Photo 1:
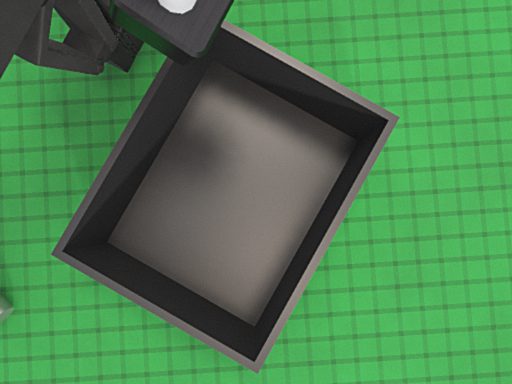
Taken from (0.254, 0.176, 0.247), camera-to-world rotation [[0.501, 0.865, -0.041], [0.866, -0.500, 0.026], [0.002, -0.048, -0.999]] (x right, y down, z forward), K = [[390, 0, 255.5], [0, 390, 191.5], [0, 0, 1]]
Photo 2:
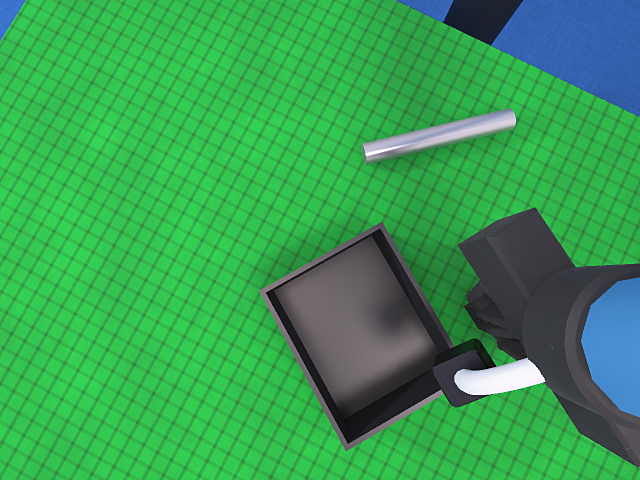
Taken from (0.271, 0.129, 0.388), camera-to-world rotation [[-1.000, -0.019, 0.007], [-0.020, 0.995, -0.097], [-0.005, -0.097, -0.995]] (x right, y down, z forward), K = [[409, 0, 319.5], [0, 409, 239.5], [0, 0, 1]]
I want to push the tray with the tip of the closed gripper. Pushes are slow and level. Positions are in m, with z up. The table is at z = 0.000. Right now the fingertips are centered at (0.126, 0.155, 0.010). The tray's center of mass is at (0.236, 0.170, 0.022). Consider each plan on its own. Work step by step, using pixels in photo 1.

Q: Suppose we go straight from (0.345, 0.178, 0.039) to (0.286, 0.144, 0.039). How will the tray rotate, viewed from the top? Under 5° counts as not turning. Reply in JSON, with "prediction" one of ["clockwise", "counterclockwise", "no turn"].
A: Center of mass: (231, 189)
Path: (346, 359) to (232, 293)
Looking along the push, its line passes 0.048 m left of the center of mass.
Pushing on the left turns it clockwise.
Answer: {"prediction": "clockwise"}

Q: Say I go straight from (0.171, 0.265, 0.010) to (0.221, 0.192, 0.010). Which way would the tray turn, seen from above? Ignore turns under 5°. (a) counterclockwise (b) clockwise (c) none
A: Center of mass: (231, 189)
Path: (312, 24) to (251, 151)
The line of the push goes through the center of mass.
That leaves almost no lever to turn it.
Answer: c
